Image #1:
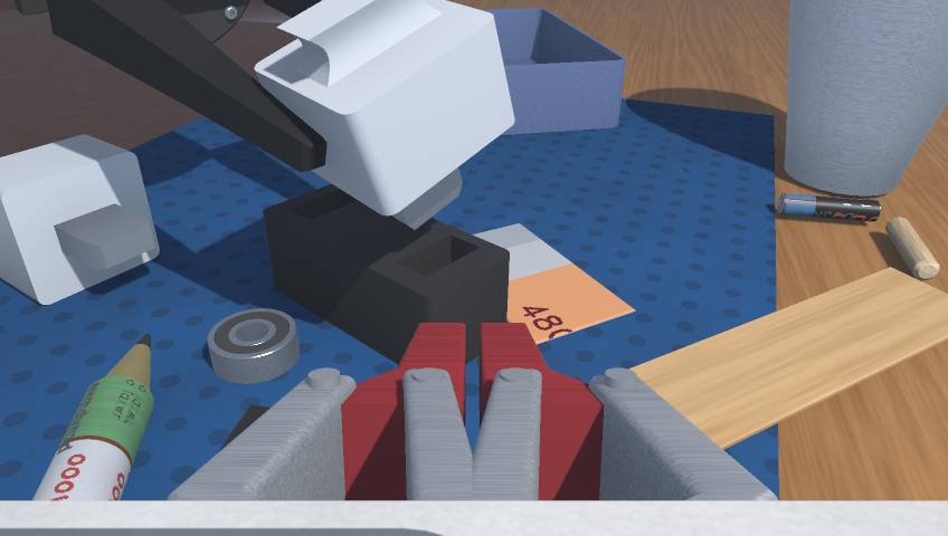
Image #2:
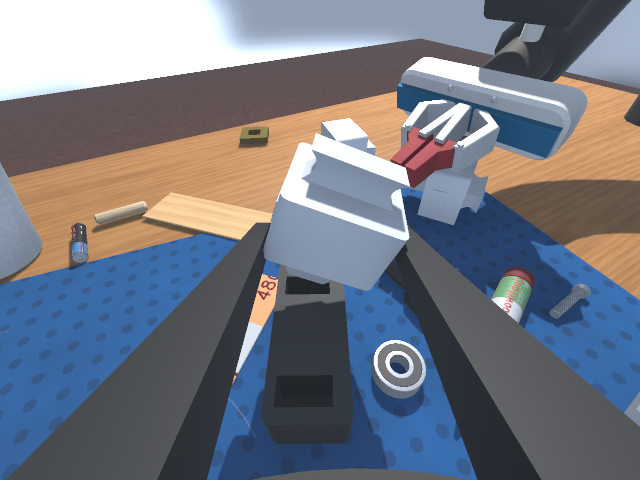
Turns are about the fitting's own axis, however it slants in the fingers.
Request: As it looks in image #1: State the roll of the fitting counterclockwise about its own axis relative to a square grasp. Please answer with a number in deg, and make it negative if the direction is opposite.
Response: -7
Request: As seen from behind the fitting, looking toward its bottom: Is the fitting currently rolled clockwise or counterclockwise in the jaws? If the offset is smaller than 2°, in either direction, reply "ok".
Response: clockwise
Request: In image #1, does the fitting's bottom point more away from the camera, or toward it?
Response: away
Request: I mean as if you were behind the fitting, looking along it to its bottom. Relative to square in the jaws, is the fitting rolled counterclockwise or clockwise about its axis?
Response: clockwise
